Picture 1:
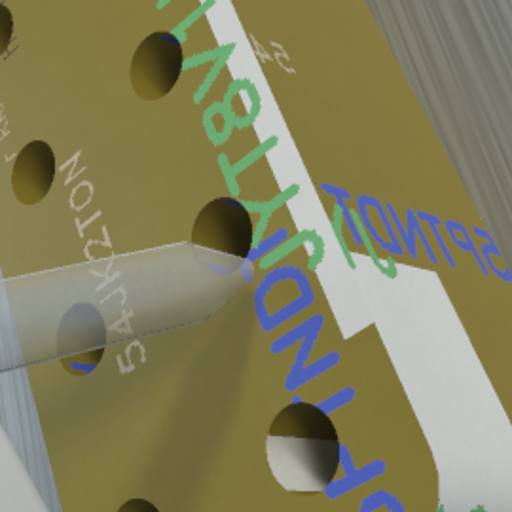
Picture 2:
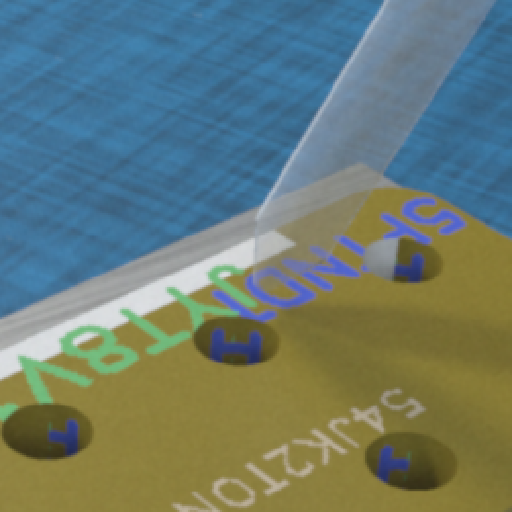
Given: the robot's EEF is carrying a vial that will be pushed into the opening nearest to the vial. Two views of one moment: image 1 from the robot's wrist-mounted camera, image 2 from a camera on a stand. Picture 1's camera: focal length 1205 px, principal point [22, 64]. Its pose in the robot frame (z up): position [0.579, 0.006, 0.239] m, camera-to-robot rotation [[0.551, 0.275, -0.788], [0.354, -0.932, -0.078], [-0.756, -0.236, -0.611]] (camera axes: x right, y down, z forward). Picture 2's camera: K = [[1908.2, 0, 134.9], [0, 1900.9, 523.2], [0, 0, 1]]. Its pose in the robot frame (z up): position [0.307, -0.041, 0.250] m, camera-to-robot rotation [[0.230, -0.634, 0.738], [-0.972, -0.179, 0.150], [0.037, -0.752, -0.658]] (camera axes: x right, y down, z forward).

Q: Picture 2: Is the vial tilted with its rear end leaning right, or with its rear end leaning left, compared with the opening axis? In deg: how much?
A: Right, 21 degrees
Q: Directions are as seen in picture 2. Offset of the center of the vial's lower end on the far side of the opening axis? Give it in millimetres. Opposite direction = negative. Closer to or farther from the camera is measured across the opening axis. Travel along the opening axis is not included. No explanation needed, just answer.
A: 7.6
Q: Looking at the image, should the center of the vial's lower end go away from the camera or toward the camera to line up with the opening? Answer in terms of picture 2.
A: Toward
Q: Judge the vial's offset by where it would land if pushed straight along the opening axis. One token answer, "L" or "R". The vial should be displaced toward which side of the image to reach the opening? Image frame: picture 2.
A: L
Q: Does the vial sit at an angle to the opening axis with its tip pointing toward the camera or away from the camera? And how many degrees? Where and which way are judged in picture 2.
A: Away, 8 degrees
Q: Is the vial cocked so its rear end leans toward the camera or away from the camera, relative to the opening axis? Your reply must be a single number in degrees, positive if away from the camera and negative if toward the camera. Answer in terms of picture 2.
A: -8
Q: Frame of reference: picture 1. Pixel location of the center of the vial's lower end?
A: [248, 269]
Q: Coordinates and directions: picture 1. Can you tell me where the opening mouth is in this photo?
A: [221, 236]
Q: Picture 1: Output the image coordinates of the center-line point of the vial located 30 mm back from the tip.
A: [22, 320]
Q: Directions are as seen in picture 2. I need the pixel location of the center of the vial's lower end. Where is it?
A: [262, 284]
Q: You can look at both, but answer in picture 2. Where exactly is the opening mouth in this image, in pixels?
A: [236, 340]
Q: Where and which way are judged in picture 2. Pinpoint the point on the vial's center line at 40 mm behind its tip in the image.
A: [430, 14]
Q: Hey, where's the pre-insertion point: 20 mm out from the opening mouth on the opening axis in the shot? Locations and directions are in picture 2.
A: [250, 186]
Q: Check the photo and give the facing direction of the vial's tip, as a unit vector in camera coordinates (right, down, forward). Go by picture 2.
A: [-0.37, 0.58, 0.72]
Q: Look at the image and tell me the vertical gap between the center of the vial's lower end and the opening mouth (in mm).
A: 2.7 mm
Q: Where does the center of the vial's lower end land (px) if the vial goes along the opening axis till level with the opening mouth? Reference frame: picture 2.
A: [260, 304]
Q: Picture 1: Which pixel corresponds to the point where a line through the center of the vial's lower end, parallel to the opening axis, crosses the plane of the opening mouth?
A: [262, 272]
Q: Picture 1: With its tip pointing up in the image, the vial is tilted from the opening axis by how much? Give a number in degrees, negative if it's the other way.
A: 20
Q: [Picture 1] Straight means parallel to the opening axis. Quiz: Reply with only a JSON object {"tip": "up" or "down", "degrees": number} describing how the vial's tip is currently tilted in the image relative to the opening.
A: {"tip": "up", "degrees": 20}
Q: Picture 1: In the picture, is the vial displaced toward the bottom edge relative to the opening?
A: Yes
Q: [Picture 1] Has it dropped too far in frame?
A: Yes
